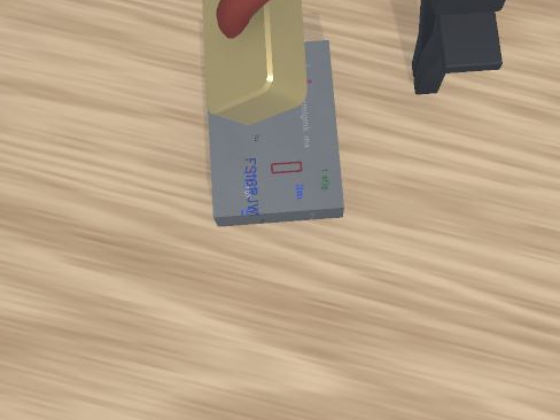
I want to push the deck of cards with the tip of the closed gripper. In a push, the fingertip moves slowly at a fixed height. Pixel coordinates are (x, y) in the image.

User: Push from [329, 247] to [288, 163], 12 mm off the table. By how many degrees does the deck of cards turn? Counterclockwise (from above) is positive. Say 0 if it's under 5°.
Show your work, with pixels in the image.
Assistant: In the image, it goes mostly up.
The center of mass is at [273, 133].
The push's line passes through the center of mass.
Pushing up, through the center of mass, slides it with almost no turn.
Answer: 0
